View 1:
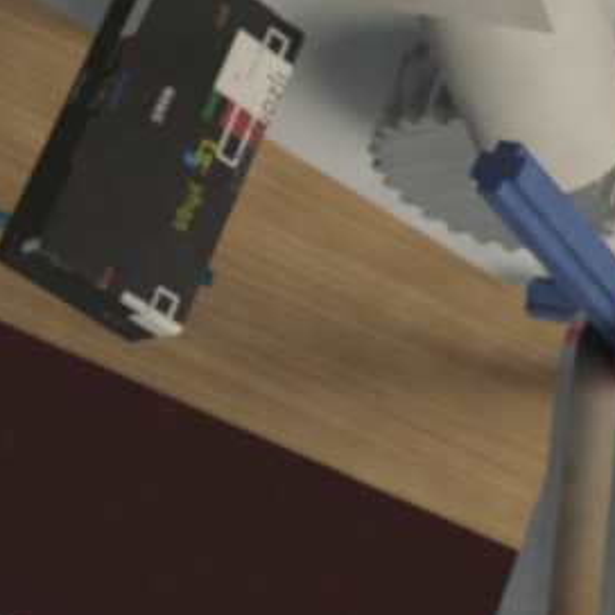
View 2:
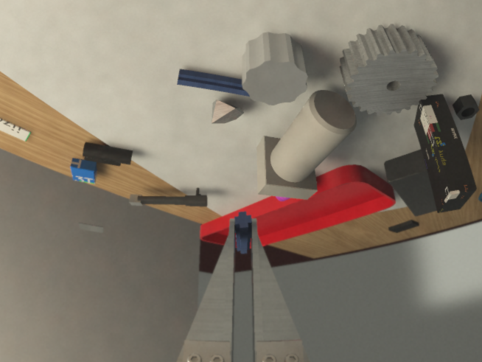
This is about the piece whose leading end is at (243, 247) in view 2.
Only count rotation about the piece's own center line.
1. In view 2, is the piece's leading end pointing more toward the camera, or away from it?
away
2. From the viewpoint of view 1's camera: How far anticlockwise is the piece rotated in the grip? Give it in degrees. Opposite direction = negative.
-6.4
